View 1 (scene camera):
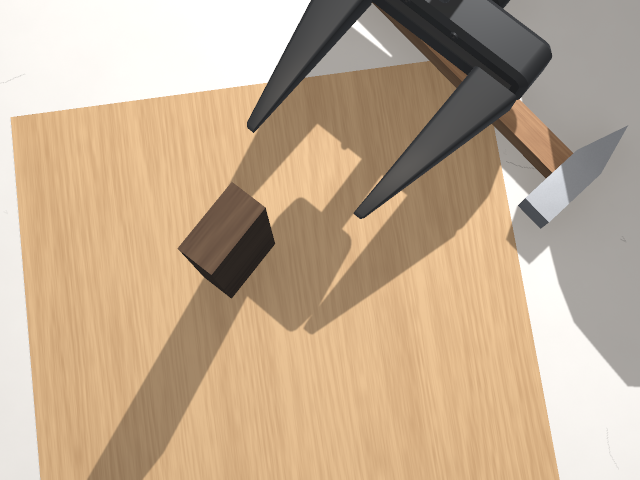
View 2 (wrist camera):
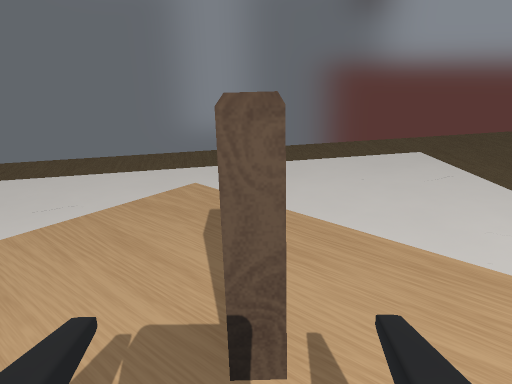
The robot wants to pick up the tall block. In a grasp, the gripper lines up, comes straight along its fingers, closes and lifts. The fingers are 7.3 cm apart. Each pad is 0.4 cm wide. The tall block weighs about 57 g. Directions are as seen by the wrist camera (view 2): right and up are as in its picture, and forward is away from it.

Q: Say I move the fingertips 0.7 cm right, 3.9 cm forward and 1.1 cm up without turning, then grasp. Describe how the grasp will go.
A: It's held firmly, and lifts cleanly.

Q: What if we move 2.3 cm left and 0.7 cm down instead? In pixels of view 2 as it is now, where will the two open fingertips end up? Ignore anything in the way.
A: (9, 348) and (285, 347)
